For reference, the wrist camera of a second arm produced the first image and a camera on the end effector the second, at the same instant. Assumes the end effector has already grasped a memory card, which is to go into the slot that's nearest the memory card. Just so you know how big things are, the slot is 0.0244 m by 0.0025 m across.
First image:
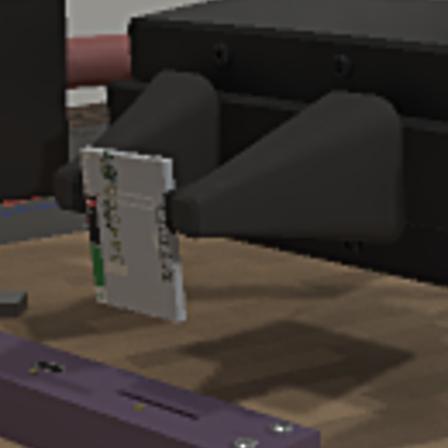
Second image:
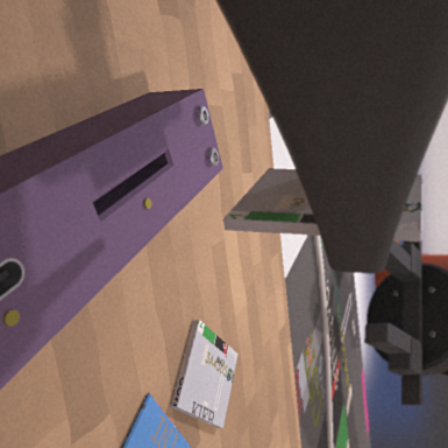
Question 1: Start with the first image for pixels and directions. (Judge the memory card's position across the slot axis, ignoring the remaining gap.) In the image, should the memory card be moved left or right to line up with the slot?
Right
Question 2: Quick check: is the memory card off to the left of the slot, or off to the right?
It's off to the left.
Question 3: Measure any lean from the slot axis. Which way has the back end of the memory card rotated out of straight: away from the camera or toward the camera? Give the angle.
Toward the camera, 2°
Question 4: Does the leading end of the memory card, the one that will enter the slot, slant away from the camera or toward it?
away
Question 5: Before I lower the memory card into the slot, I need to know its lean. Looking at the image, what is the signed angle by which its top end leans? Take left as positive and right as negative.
4°
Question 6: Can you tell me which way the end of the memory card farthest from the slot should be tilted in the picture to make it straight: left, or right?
Right
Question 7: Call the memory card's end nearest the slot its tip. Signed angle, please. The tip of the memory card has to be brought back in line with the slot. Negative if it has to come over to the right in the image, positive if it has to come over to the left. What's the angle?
4°
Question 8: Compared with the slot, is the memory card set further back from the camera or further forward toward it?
Further forward
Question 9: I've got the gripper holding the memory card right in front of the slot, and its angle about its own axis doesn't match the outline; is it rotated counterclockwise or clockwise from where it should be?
It's rotated 2° clockwise from where it should be.
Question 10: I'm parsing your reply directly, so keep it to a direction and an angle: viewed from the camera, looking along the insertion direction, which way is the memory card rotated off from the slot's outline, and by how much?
clockwise 2°
